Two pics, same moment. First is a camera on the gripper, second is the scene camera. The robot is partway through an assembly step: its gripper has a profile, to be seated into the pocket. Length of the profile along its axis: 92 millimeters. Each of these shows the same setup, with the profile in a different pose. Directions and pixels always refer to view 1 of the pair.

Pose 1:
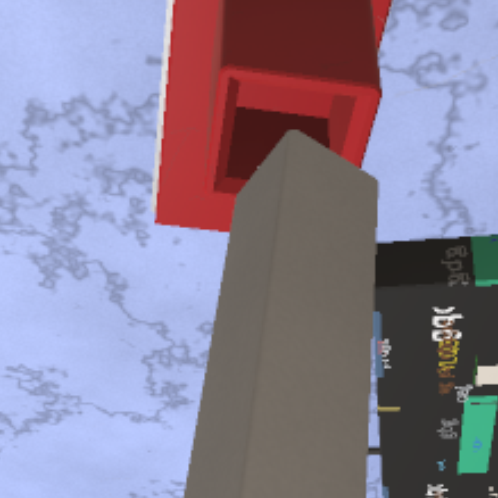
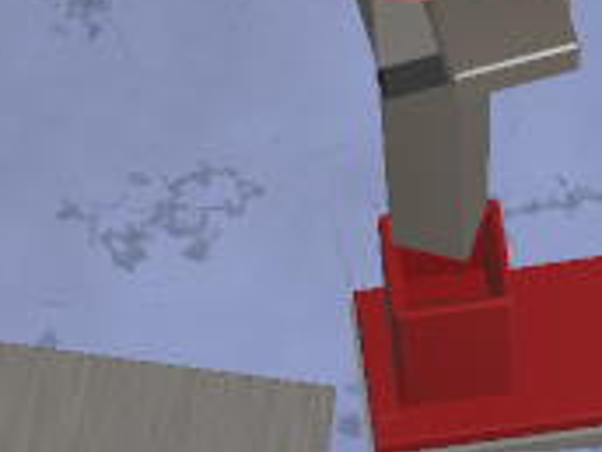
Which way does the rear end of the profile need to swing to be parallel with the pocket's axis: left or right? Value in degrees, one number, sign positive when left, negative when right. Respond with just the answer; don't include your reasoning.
-5.2

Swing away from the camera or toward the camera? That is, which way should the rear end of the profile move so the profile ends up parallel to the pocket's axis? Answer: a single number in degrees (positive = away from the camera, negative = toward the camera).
1.2

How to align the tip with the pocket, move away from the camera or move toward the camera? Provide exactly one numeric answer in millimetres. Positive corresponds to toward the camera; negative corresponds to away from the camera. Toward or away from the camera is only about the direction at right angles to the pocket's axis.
-0.1

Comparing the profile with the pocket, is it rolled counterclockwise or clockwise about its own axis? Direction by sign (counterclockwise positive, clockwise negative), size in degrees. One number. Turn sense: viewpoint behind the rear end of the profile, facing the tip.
-23.8
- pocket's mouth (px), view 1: [288, 145]

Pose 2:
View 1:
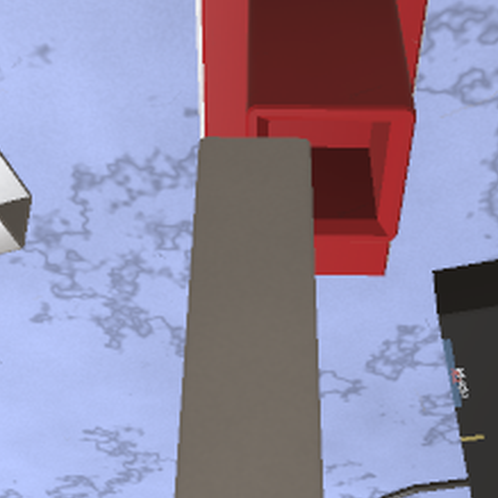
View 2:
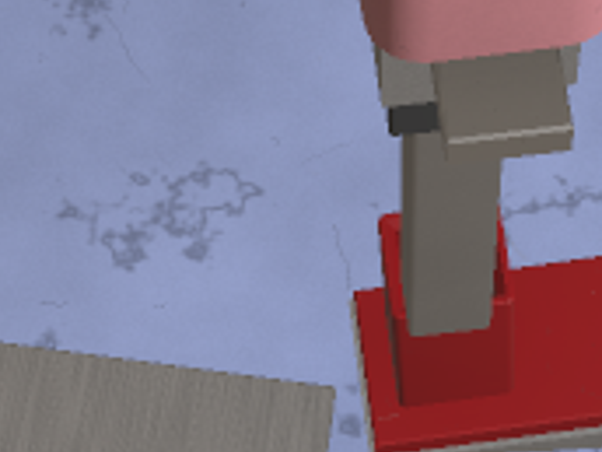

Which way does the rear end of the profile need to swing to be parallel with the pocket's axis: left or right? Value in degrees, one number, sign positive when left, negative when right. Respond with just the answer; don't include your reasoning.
-0.5

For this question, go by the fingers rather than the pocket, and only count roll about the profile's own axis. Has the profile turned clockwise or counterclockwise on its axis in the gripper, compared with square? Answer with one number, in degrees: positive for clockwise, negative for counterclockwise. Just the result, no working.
0.0

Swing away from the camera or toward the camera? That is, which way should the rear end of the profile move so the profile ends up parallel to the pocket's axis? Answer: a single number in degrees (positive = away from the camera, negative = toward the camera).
-2.5

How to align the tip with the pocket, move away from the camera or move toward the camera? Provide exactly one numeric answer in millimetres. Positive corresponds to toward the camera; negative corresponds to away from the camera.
-2.1

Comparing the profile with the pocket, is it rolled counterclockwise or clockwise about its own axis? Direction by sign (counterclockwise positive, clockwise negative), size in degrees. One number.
0.0
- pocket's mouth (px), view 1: [326, 179]

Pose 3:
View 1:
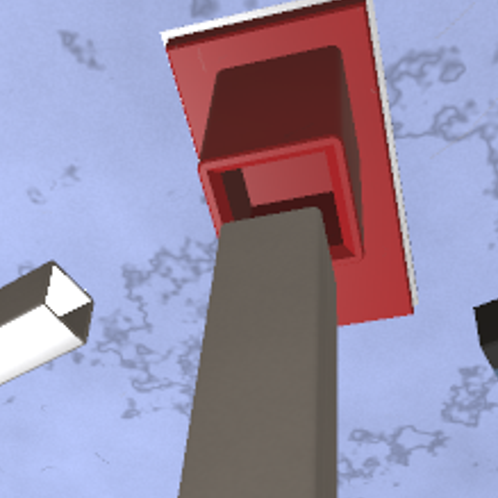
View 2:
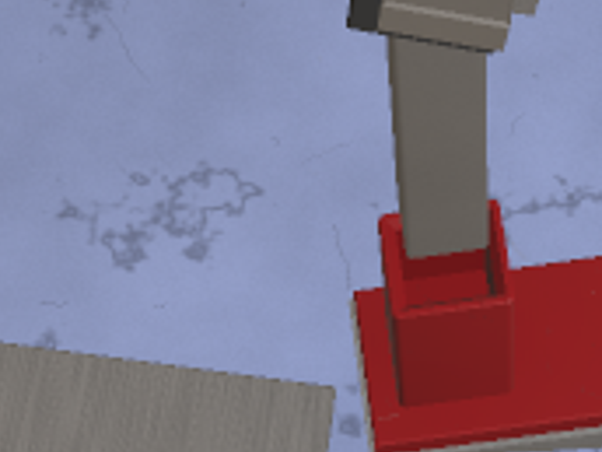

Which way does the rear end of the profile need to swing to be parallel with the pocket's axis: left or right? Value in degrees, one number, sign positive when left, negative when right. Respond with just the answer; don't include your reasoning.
-0.2

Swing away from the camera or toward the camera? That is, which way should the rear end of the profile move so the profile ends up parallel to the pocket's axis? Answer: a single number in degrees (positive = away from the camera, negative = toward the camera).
0.0

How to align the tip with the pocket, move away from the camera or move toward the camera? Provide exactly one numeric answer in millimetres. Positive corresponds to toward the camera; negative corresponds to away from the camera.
-0.2

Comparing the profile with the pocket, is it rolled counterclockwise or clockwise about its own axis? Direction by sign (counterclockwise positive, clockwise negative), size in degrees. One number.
0.0
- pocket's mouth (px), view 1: [283, 214]

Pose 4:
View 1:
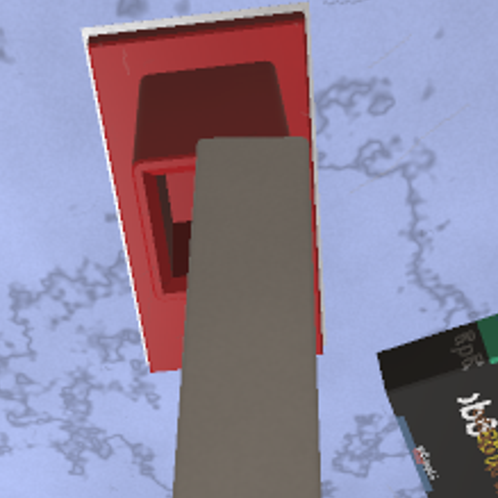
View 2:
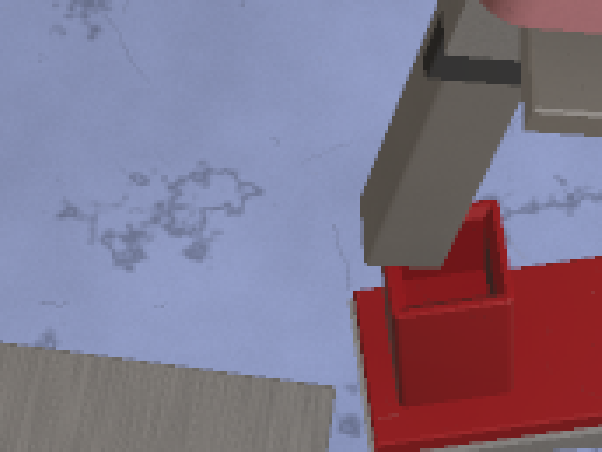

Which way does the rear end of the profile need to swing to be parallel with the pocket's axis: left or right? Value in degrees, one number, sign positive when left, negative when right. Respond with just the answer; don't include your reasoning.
-4.9

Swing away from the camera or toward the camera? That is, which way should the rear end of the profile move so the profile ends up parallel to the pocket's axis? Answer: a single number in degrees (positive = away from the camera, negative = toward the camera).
-13.9

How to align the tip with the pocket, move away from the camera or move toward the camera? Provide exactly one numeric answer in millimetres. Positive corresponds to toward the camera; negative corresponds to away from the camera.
-7.5

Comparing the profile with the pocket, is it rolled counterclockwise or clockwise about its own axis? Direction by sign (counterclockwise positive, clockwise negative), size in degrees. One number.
-3.5
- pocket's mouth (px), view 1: [220, 227]
